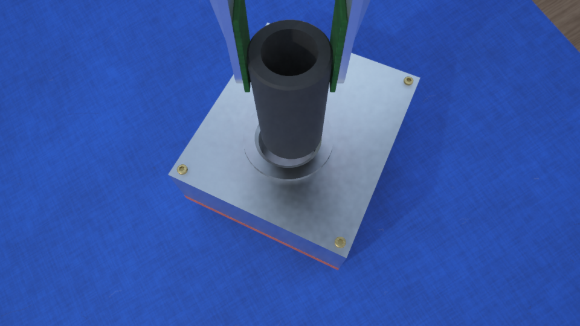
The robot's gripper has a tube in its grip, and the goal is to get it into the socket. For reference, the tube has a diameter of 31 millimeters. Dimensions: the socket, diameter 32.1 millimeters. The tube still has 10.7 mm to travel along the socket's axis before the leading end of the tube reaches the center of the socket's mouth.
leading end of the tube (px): (291, 130)
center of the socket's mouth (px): (288, 137)
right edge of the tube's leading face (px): (322, 130)
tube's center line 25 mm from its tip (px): (290, 105)
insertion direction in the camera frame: [0.01, 0.41, 0.91]
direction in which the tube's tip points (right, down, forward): [0.02, 0.38, 0.93]
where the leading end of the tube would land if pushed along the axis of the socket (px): (291, 140)

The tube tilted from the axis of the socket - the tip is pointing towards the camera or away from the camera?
away

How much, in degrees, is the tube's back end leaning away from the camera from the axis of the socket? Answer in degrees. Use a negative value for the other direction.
-2

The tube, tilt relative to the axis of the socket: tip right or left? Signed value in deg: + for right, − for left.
1

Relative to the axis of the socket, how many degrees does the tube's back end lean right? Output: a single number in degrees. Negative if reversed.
-1

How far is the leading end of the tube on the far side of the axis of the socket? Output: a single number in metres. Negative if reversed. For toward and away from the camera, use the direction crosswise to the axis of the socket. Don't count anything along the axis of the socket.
-0.0022

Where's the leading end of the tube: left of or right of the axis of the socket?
right
